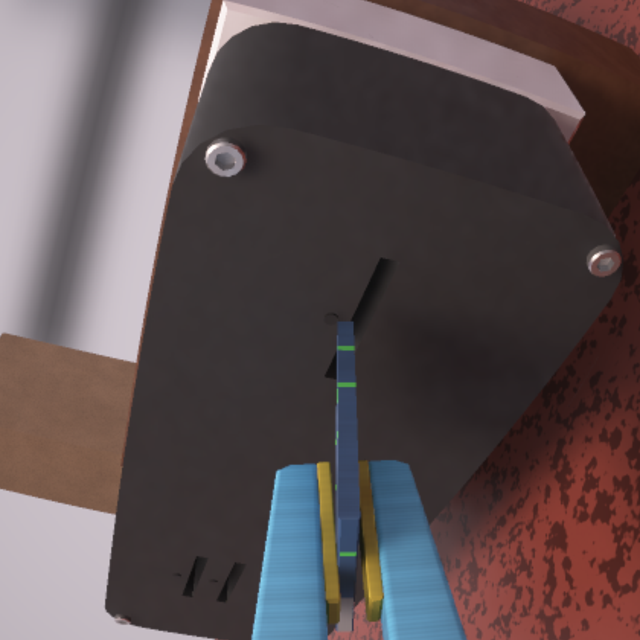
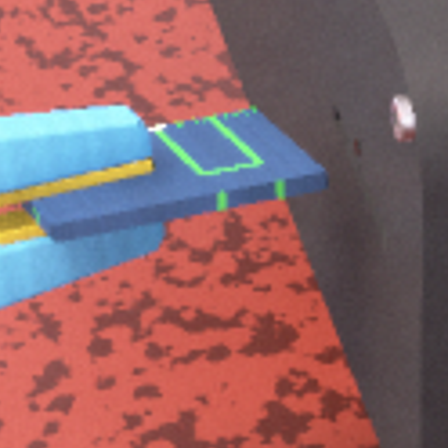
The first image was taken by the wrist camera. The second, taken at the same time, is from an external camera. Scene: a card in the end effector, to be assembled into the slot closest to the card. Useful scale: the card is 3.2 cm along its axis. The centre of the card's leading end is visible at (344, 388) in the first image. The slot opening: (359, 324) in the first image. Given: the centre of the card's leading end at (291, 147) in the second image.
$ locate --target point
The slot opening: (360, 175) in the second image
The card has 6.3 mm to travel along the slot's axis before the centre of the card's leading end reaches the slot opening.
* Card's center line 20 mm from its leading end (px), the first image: (345, 499)
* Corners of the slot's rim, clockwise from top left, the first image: (380, 257), (400, 262), (341, 380), (324, 377)
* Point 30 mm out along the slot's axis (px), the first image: (368, 510)
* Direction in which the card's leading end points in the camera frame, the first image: [0.01, -0.58, 0.81]
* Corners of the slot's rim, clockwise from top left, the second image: (333, 102), (387, 232), (387, 251), (334, 121)
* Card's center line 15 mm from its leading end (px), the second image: (166, 171)
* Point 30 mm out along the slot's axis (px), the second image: (98, 217)
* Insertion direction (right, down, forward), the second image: [0.96, -0.16, 0.24]
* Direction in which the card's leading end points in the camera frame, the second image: [0.91, -0.19, 0.36]
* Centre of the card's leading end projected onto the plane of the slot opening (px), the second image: (345, 138)
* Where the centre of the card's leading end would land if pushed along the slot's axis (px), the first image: (343, 355)
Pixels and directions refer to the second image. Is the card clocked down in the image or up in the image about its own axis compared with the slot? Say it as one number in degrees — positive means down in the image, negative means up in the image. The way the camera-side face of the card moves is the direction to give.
-18
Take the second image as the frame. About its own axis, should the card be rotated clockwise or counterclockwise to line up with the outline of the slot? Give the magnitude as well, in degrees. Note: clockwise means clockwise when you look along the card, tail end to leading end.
Clockwise, 18°
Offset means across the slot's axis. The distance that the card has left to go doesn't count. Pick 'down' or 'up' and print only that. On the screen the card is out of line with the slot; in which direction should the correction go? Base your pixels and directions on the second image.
down
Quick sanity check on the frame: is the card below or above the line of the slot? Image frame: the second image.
Above
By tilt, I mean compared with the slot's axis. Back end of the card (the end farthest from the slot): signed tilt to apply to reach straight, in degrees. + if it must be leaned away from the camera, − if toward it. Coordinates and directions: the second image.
7°
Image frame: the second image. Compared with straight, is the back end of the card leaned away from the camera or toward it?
Toward the camera
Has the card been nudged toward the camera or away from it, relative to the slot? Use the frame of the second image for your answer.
Away from it
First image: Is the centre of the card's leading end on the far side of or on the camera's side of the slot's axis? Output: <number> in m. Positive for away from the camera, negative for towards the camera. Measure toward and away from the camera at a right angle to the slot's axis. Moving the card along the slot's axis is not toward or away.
0.0063
